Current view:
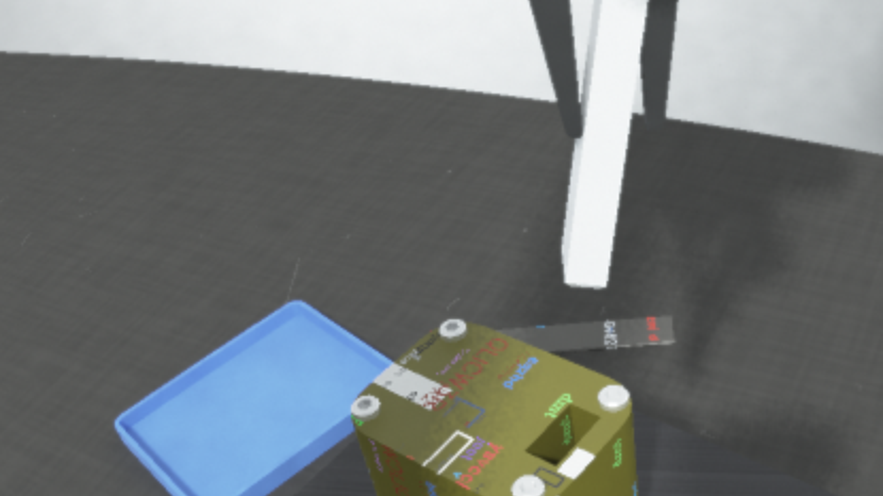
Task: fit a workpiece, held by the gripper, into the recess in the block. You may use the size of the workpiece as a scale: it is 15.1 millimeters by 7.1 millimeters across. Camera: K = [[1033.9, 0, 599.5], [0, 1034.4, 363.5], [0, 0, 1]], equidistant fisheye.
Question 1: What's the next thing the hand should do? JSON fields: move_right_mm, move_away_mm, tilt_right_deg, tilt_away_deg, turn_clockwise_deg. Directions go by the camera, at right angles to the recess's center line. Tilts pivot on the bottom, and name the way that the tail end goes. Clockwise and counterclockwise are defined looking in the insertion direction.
{"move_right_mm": -7.3, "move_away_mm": -2.3, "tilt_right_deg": -13, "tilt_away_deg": -13, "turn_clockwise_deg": 38}
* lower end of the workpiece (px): (582, 272)
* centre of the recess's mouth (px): (563, 434)
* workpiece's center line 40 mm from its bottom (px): (611, 55)
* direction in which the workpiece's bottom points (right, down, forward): [-0.13, 0.87, 0.47]
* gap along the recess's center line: 38.4 mm
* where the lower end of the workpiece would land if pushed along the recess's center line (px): (597, 421)
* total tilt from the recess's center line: 18°
